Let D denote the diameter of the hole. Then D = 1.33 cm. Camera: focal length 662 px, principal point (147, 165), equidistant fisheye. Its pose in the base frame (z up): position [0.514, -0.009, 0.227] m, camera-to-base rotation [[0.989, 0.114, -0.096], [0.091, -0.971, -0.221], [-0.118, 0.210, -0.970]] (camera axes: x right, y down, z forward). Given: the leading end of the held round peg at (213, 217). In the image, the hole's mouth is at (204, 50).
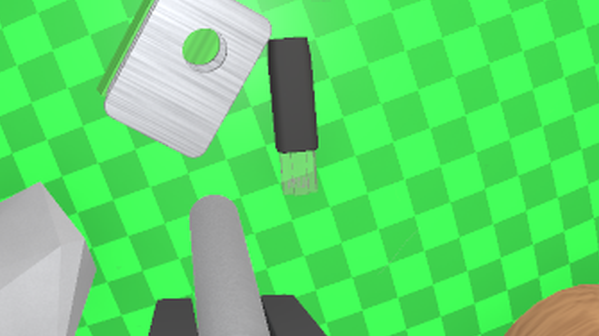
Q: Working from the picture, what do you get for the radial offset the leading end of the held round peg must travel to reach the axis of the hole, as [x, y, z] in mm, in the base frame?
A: [-3.0, 39.3, 2.8]
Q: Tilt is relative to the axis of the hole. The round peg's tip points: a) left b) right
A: b
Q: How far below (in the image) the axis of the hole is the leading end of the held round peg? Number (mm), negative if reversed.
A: 39.6
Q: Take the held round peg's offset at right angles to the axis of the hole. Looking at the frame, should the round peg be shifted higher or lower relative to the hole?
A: Higher
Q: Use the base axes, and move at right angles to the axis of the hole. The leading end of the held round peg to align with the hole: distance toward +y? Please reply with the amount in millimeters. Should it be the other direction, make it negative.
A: 39.3
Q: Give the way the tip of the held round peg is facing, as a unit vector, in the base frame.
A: [-0.10, 0.10, -0.99]
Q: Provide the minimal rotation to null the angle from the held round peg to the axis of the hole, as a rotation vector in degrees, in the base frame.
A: [-2, 2, 0]
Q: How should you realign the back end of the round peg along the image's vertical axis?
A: Tilt it up
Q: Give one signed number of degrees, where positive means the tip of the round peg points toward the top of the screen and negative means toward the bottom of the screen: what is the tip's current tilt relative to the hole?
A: 1.8
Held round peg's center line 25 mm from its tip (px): (221, 260)
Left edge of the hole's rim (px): (182, 50)
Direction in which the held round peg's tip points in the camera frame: [0.03, -0.31, 0.95]
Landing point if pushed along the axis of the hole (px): (201, 178)
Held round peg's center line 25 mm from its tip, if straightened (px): (226, 257)
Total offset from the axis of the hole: 39.6 mm
